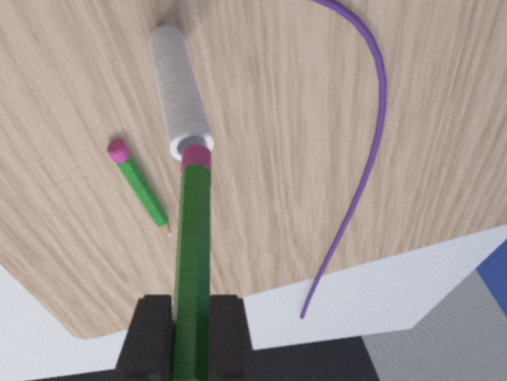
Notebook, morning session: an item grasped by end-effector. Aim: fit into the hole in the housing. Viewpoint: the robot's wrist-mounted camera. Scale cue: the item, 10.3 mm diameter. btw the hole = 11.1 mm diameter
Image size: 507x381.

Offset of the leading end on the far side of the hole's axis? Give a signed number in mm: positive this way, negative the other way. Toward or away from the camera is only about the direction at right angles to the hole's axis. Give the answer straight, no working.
-3.5
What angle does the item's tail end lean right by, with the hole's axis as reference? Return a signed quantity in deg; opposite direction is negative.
-12
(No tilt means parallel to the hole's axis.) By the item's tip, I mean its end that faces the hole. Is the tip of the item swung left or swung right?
It's swung right.
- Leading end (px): (196, 152)
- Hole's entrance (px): (192, 147)
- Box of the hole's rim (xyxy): [177, 136, 207, 157]
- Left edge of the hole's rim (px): (177, 151)
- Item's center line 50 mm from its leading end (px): (192, 286)
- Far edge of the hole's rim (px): (194, 157)
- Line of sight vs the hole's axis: 47°
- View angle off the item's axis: 48°
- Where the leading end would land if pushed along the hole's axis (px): (193, 140)
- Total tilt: 12°
